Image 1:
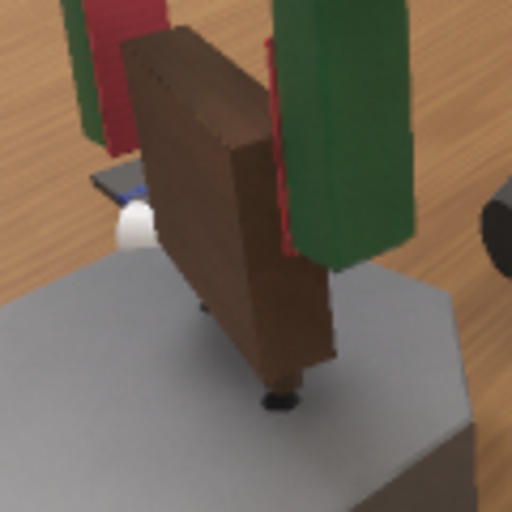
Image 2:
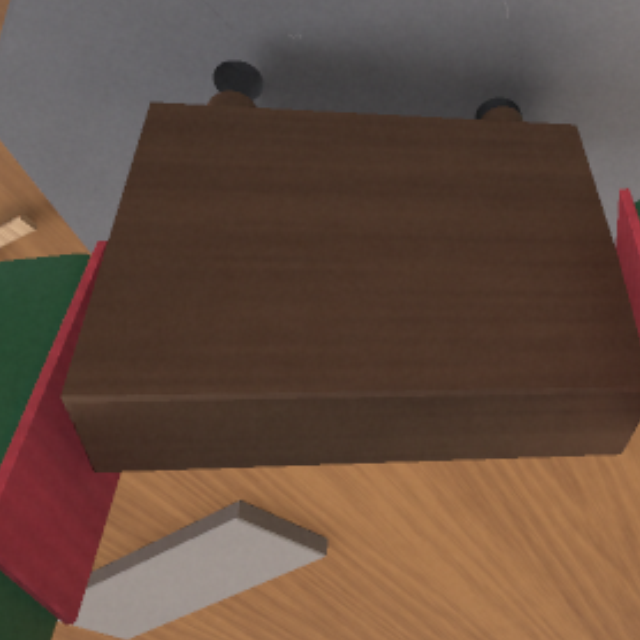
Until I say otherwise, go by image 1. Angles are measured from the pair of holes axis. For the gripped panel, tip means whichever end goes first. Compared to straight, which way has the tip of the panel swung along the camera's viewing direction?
Away from the camera
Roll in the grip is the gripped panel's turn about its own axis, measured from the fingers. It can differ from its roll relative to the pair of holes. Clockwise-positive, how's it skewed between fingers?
+13°
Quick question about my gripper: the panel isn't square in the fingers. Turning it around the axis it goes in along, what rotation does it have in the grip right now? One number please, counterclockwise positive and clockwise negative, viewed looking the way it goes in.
-13°
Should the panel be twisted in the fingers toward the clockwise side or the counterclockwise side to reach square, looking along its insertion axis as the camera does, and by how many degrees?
the counterclockwise side, 13 degrees
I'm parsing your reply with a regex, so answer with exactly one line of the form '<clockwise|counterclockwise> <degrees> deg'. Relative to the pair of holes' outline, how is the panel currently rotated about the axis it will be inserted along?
counterclockwise 3 deg
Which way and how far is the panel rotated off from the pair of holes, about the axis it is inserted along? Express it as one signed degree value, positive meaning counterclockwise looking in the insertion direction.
+3°
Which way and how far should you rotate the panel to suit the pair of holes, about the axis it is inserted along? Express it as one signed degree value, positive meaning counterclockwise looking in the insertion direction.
-3°
